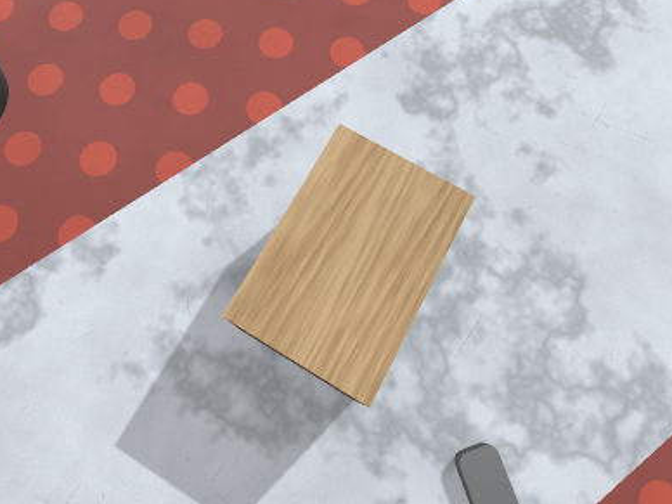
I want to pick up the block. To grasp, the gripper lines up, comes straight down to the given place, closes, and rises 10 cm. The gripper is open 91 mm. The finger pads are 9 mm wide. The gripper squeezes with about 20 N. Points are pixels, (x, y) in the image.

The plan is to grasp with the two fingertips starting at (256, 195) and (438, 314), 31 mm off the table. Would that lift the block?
Yes
